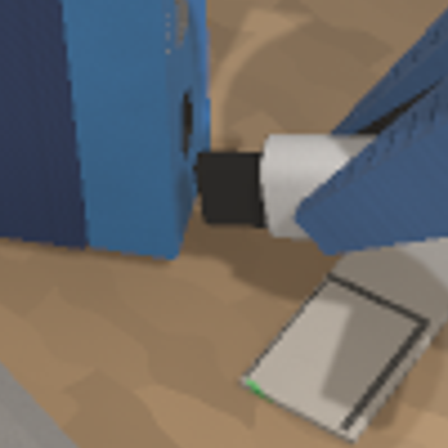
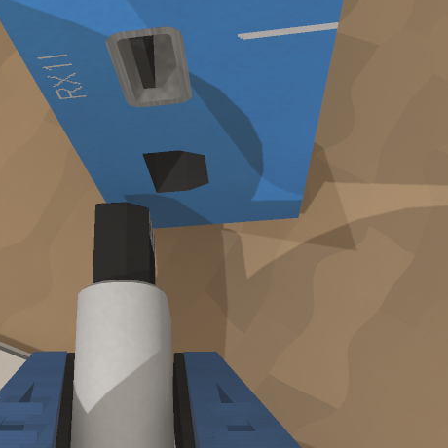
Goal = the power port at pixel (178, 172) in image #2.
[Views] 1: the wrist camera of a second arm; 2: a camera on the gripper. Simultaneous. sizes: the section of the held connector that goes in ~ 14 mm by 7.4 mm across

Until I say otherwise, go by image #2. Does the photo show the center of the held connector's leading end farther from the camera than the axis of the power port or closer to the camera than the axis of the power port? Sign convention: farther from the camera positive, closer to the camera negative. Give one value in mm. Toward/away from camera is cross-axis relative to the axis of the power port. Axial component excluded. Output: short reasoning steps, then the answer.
Image #2: tip at [127, 223], power port at [178, 172]
Image #1: tip at [202, 183], power port at [186, 122]
Let g be the gap along the axis, d the offset away from image #2's camera, and s the offset to the right in image #2
s ≈ -7.7 mm
In image #2 it looks 7.2 mm out along the axis: 0.92 g + 0.39 d + 0.02 s = 7.2
In image #1 it looks 10.7 mm across the axis (down is positive): 0.8 d - 0.6 s = 10.7
Solving: g = 4.8 mm, d = 7.6 mm
=> +7.6
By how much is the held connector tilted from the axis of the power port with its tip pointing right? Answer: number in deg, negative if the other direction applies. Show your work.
Tip at [127, 223]
20 mm back along its center line: [126, 357]
If it were straight, that would be at [130, 361]
The difference has a component of 3.3 px left
At about 7.35 px/mm, that's 3.3 / 7.35 = 0.4 mm
Its tail end leans asin(0.4 / 20) = 1° that way, so its tip points right
=> +1
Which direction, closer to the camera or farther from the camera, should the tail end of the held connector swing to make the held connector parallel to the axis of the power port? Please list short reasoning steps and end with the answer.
If it were straight, the held connector would be seen about 71° from end-on
It's seen about 64° from end-on
Its tail end leans 71 - 64 = 7° closer to the camera, so its tip points farther from the camera
=> farther
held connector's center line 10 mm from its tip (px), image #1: [255, 185]
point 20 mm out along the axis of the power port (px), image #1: [293, 136]
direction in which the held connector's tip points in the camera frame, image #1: [-0.96, -0.04, 0.29]
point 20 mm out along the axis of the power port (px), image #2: [186, 314]
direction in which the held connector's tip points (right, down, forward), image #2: [0.01, -0.85, 0.52]
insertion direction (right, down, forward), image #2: [-0.02, -0.92, 0.40]
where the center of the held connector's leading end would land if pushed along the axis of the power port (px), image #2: [126, 193]
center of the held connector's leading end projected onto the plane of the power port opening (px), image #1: [177, 179]
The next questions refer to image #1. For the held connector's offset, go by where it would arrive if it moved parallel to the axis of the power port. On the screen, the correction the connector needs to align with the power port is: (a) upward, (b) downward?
(a) upward
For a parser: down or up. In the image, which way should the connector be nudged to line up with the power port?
up
